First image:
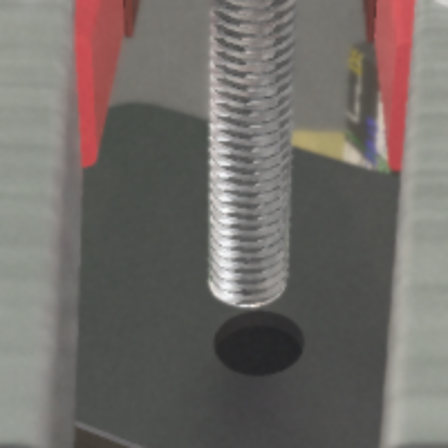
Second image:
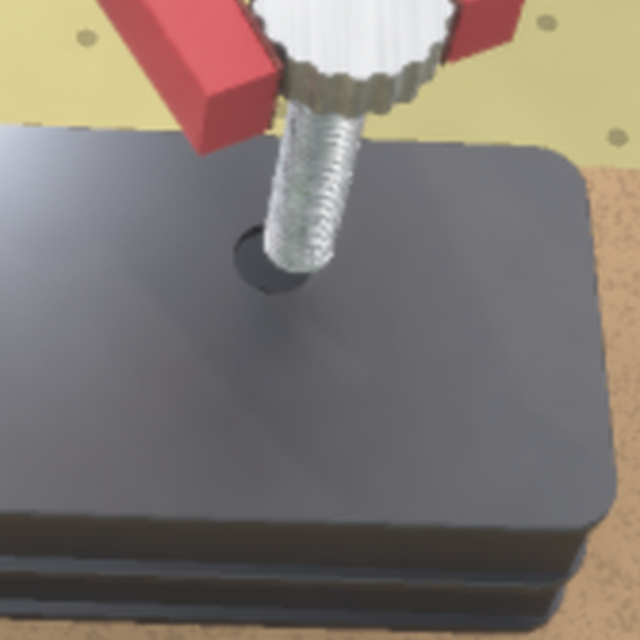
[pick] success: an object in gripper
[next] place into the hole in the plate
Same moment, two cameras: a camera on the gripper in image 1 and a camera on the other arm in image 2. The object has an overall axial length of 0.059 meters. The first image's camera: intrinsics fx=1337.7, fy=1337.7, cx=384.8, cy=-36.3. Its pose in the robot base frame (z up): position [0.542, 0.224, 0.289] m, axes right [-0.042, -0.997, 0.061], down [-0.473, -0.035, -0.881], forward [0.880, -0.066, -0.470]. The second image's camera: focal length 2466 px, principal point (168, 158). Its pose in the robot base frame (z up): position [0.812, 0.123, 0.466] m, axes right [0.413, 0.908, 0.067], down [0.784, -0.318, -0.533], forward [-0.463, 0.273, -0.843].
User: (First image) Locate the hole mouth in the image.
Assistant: (259, 342)
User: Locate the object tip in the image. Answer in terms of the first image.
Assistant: (247, 283)
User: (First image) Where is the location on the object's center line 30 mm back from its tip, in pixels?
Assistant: (251, 82)
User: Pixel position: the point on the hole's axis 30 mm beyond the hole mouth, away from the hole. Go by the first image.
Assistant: (263, 148)
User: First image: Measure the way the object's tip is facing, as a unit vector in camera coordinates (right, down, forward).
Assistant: [-0.06, 0.88, 0.47]
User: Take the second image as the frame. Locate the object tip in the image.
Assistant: (298, 244)
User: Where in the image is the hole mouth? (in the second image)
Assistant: (273, 258)
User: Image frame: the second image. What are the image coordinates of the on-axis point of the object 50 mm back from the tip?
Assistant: (343, 36)
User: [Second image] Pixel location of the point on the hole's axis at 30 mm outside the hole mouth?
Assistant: (297, 143)
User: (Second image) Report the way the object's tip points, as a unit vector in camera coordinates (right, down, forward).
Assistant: [-0.06, 0.53, 0.84]
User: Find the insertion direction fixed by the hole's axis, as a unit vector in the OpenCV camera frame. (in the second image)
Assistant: [-0.07, 0.53, 0.84]
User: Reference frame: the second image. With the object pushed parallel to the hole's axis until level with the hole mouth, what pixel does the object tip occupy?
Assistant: (292, 270)
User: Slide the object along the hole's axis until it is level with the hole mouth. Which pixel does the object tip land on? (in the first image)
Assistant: (247, 326)
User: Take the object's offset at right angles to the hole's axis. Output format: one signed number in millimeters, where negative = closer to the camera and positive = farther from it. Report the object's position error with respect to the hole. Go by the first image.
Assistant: 2.8
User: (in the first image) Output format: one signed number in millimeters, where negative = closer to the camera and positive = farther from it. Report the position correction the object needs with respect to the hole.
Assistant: -2.8
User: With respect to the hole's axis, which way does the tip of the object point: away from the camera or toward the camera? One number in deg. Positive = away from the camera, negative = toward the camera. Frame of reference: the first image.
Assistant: 0
